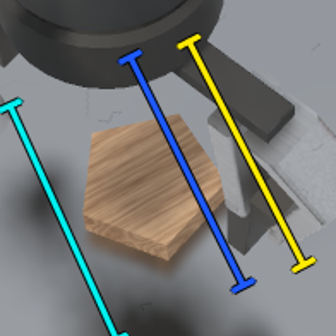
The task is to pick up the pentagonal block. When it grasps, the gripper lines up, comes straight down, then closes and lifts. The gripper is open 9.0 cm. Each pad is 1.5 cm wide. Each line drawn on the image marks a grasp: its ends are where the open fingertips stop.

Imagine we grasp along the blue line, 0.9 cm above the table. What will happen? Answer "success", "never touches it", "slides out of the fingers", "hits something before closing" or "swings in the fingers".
success
